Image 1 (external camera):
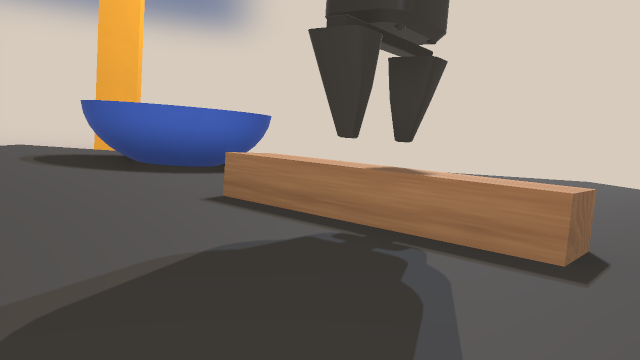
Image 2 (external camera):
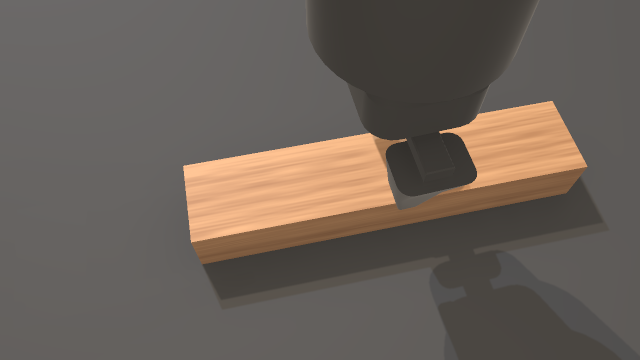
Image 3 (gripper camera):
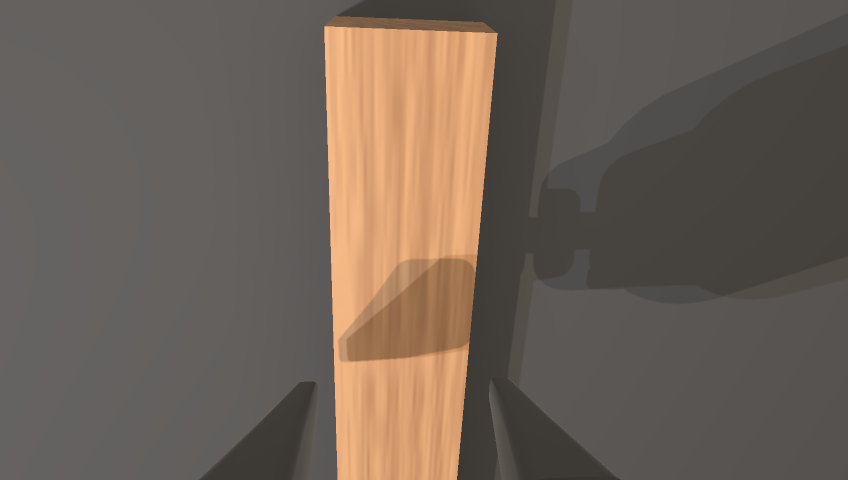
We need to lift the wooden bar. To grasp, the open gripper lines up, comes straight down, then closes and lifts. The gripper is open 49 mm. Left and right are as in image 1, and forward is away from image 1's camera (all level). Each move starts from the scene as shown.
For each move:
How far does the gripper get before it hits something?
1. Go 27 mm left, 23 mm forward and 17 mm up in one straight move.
All the way
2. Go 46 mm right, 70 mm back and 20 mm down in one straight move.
About 60 mm
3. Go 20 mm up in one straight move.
All the way
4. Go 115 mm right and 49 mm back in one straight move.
All the way
